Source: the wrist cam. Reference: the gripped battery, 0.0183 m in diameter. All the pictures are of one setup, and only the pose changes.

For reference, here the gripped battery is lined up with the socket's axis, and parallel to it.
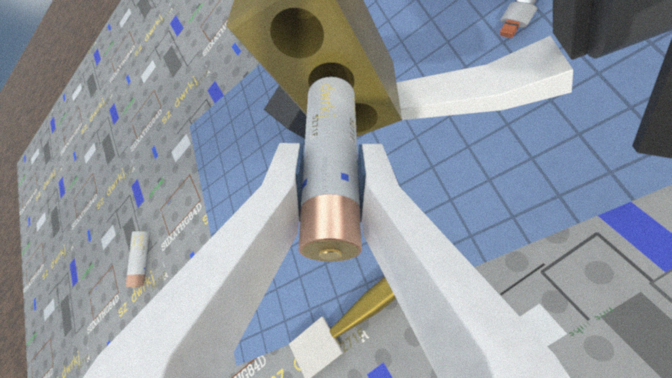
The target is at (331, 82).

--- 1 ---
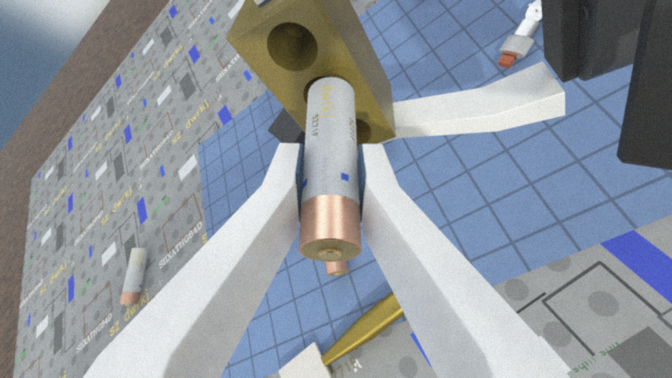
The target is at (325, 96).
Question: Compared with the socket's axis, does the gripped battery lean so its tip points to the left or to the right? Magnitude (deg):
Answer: Left, 3°
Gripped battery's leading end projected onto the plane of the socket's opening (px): (332, 85)

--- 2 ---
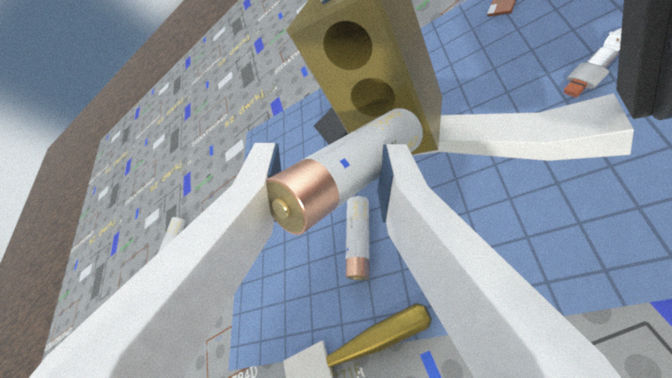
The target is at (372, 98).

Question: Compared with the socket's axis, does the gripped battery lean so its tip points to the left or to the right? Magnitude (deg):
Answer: Right, 27°
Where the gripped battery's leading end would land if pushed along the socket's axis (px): (405, 113)

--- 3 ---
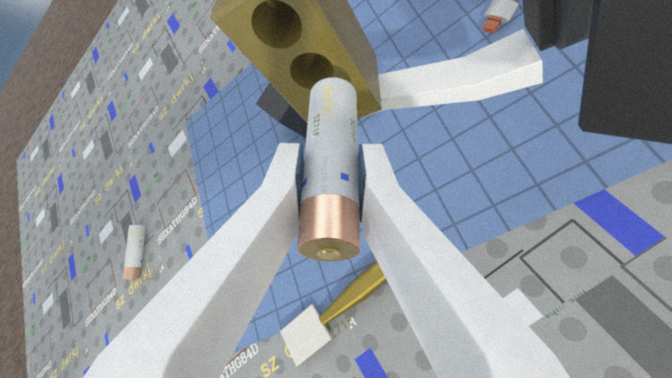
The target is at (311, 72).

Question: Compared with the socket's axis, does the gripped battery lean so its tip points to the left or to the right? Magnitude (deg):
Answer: Right, 1°
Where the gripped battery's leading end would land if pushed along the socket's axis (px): (333, 67)

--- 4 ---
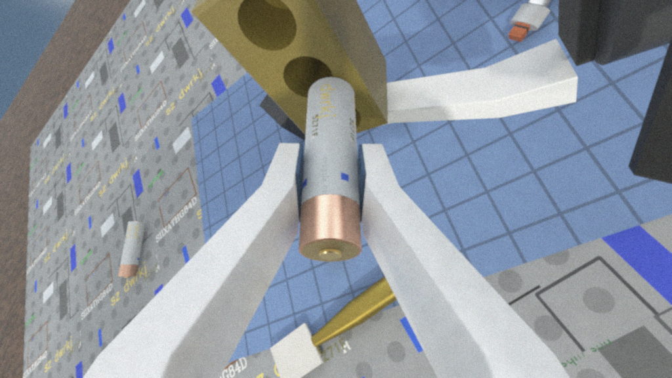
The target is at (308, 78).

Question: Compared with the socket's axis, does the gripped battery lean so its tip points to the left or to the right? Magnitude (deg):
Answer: Left, 4°
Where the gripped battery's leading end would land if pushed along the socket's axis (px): (331, 94)
